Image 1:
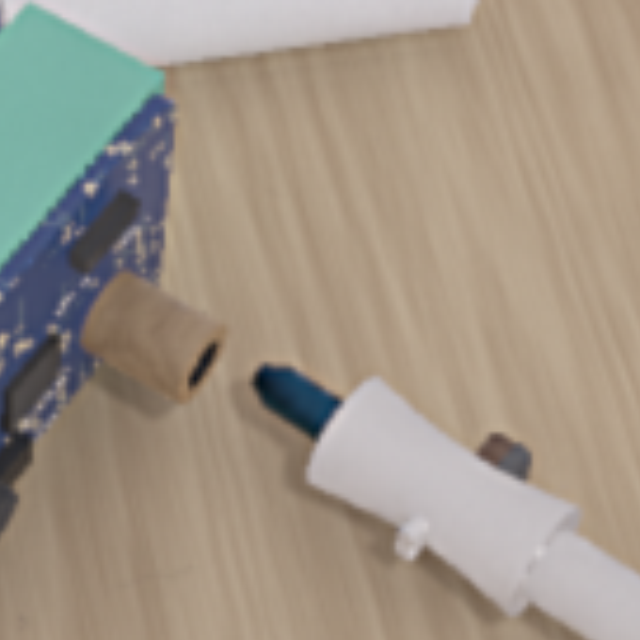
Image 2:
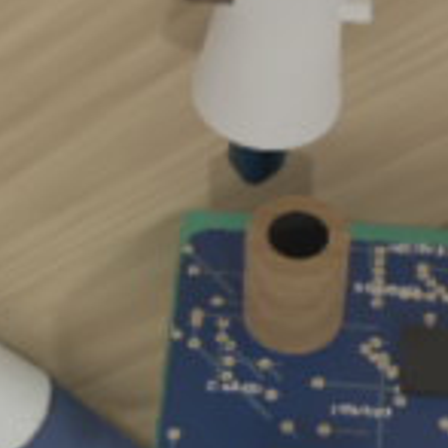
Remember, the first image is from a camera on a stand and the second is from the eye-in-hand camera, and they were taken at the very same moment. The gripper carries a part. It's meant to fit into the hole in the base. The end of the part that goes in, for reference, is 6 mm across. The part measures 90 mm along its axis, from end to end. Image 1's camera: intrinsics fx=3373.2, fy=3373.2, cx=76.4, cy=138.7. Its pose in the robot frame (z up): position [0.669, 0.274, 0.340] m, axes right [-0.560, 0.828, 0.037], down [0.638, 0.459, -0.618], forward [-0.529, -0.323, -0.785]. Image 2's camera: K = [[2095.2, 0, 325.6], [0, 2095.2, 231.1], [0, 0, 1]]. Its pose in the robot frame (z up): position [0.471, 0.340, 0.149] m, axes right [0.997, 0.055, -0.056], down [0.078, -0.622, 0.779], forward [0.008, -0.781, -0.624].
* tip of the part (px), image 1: (257, 373)
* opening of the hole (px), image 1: (202, 365)
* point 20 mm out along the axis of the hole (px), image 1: (349, 448)
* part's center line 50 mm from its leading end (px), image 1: (614, 608)
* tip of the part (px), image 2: (253, 173)
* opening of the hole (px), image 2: (298, 235)
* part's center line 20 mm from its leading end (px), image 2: (274, 39)
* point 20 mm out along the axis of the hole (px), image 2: (307, 105)
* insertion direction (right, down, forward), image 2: [-0.05, 0.62, 0.78]
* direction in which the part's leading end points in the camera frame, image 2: [-0.13, 0.61, 0.78]
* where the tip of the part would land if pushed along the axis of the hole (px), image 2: (252, 203)
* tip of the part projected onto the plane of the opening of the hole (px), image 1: (223, 354)

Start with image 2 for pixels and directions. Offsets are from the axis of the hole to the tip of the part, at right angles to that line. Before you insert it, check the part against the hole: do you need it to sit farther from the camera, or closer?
Closer

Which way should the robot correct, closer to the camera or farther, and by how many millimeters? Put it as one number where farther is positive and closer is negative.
-3.9 mm

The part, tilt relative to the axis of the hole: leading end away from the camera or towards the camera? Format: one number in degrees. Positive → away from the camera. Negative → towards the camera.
0.1

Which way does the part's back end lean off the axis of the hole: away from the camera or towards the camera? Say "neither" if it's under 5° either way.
neither

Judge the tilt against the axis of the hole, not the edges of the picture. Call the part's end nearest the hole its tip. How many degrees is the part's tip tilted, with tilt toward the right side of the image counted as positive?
-4.1°

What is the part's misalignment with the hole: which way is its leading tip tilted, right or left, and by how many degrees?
Left, 4.1 degrees

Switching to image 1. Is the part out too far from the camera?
Yes

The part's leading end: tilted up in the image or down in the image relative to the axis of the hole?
up
